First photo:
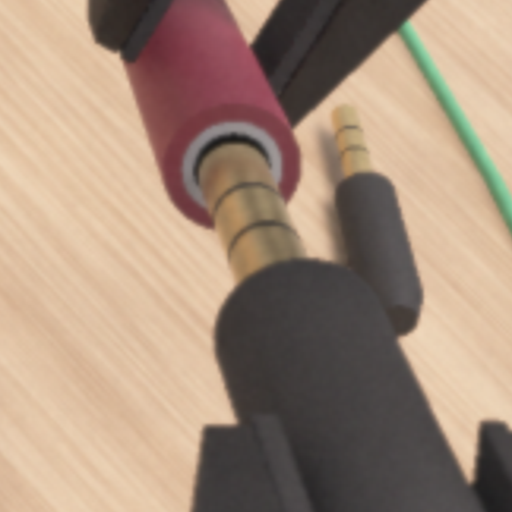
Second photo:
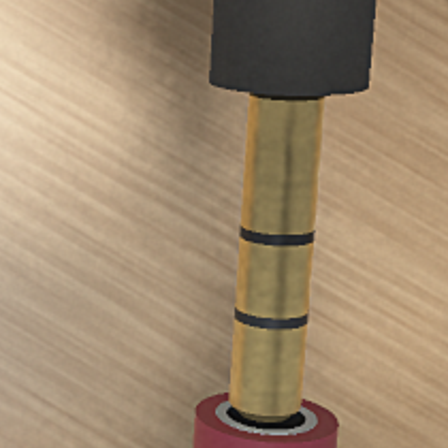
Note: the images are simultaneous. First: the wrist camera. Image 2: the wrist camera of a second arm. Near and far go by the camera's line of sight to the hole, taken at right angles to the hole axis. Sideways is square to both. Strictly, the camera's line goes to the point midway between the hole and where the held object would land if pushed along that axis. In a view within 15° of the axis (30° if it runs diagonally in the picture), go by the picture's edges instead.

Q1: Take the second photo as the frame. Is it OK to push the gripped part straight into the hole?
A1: Yes. It's lined up and straight, so guide it straight in.

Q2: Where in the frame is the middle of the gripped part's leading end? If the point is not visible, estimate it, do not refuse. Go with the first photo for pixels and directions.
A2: (232, 172)

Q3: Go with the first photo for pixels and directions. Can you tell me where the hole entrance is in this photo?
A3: (232, 168)

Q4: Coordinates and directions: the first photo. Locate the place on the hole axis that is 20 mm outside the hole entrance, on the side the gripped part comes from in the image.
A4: (274, 268)

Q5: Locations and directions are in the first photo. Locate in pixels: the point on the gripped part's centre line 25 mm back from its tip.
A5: (286, 304)

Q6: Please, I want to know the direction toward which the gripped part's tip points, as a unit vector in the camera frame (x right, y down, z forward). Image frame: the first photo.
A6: [-0.01, -0.28, 0.96]

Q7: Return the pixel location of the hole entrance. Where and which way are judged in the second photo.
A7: (266, 415)

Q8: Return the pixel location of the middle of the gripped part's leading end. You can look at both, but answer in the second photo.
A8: (263, 413)

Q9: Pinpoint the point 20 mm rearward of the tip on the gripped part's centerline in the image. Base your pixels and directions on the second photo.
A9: (279, 198)

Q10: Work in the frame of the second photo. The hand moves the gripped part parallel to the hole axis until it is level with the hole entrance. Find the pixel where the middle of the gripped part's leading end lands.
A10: (263, 414)

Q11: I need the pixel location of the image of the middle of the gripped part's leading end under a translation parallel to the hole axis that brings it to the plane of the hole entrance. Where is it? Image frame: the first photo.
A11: (231, 171)
